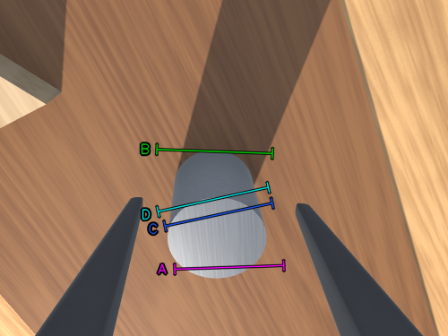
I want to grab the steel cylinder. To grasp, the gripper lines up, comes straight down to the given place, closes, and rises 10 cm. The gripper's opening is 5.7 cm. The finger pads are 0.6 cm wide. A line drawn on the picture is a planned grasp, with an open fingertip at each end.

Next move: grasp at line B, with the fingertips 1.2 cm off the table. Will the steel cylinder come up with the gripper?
No
